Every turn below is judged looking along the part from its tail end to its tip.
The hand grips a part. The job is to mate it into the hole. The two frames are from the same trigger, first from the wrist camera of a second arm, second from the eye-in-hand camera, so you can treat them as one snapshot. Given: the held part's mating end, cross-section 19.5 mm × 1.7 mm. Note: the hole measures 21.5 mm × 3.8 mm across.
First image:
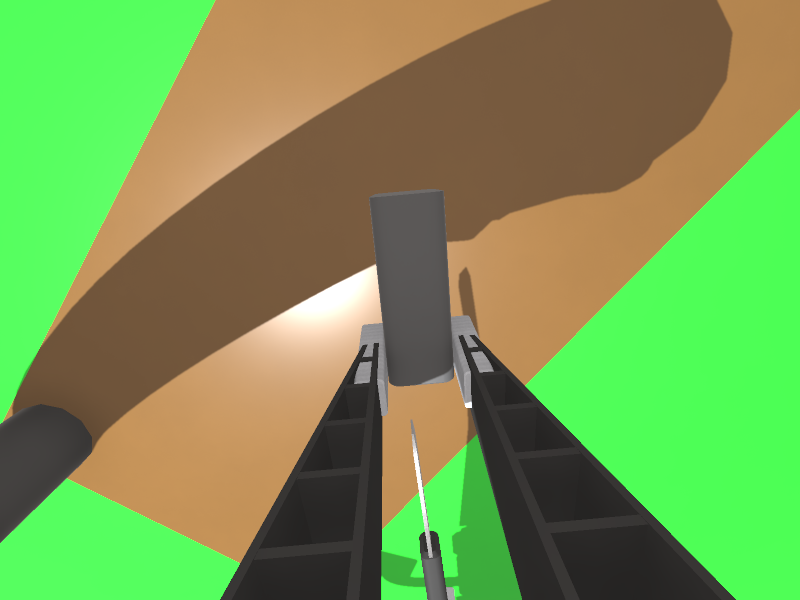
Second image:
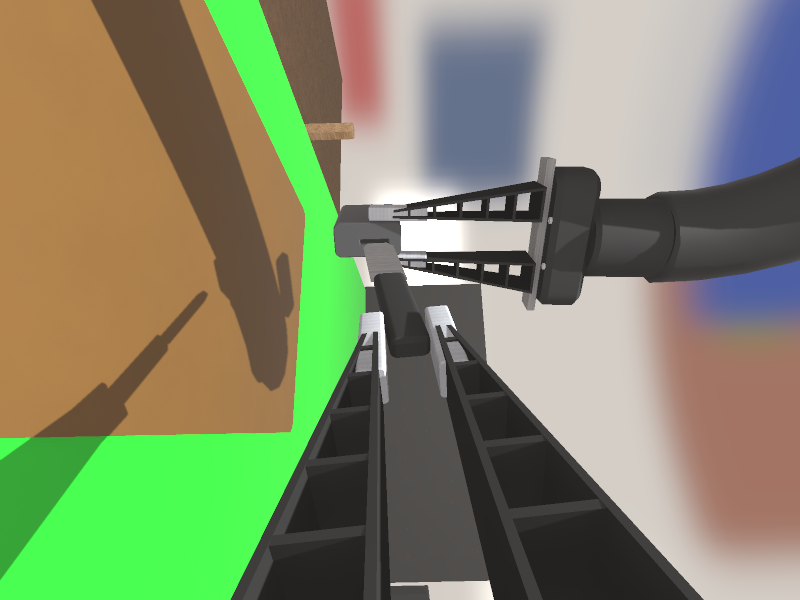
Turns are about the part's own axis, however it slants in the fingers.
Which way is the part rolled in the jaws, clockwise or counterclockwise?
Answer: Clockwise
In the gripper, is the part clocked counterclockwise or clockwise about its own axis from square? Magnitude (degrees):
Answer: Clockwise, 5°
